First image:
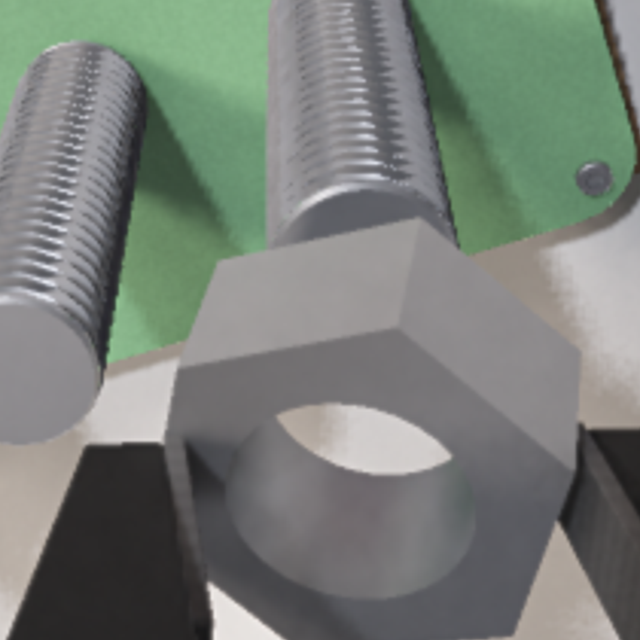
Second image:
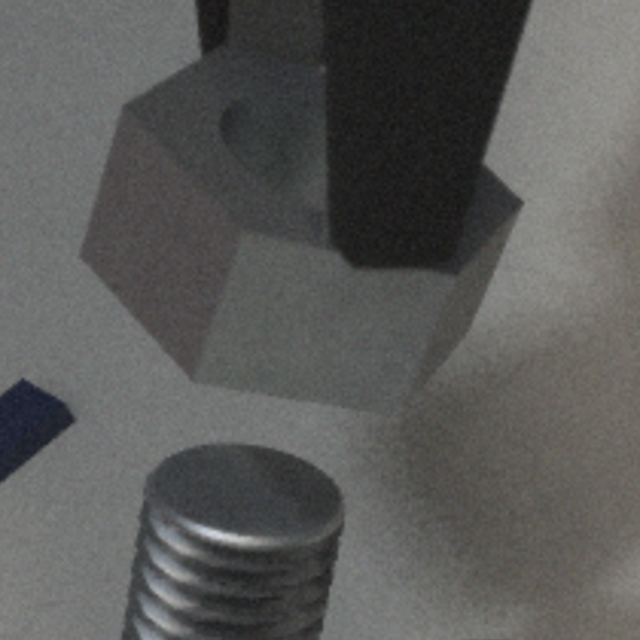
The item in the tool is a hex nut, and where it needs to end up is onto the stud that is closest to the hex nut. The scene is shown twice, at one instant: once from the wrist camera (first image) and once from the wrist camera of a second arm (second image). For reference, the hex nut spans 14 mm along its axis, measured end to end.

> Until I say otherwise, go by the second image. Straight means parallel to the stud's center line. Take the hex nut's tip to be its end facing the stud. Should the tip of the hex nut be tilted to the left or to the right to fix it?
The tip should be tilted to the right.
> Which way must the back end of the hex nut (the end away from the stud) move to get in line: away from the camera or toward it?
Away from the camera
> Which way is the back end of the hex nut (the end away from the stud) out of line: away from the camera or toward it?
Toward it
